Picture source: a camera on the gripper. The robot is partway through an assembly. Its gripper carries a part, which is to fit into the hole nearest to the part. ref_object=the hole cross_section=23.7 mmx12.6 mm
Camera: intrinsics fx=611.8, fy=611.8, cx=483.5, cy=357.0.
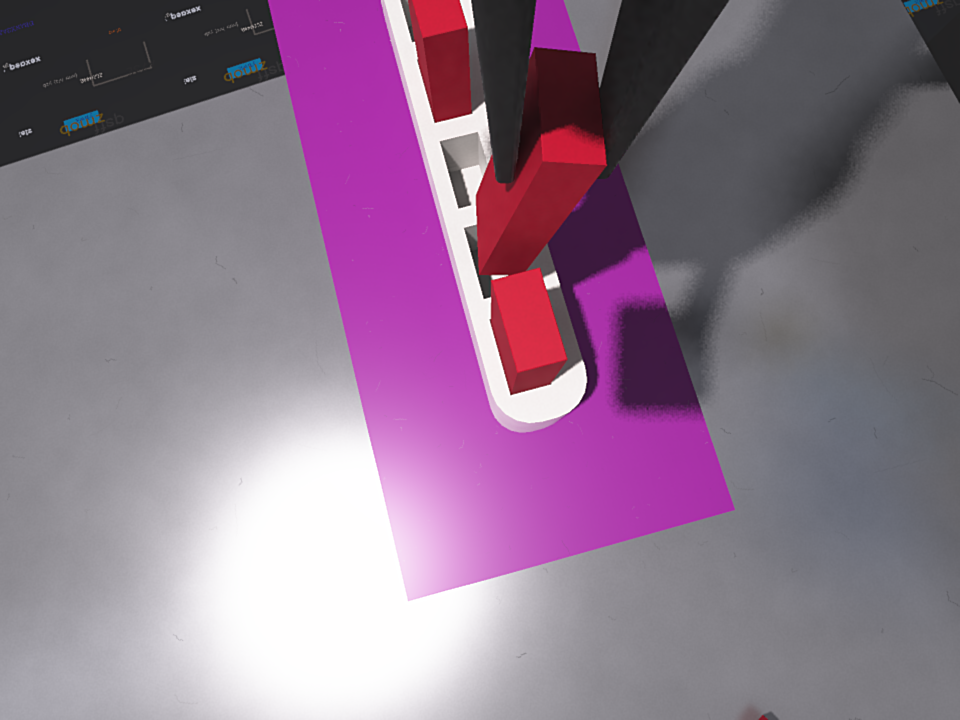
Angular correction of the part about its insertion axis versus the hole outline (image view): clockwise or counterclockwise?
counterclockwise

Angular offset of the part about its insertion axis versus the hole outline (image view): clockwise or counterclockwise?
clockwise

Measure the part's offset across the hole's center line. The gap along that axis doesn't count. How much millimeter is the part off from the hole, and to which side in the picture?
1.2 mm to the right

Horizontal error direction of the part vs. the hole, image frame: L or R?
R

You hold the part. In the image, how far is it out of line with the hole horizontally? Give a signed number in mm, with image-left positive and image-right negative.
-1.2 mm

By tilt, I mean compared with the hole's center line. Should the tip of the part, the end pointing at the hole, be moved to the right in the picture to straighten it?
Yes

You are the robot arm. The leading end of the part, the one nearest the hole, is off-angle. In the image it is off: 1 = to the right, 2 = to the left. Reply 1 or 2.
2

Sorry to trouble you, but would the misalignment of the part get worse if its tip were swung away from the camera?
No

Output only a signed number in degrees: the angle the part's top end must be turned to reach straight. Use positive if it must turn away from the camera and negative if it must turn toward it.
-2
